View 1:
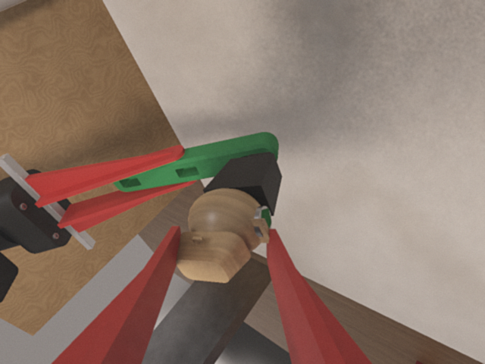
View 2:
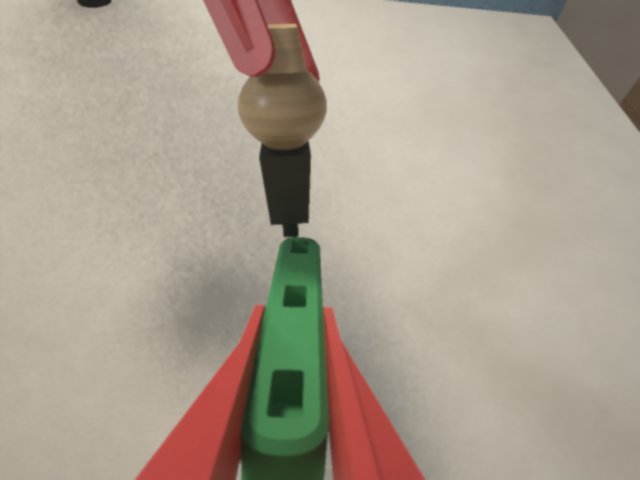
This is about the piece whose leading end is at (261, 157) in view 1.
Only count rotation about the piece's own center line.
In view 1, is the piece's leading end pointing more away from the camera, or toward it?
away

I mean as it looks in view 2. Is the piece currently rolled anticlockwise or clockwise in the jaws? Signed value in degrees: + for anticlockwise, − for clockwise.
+25

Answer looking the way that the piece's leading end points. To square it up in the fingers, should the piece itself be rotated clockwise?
yes

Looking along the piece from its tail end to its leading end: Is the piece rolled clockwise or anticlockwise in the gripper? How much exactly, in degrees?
25° anticlockwise
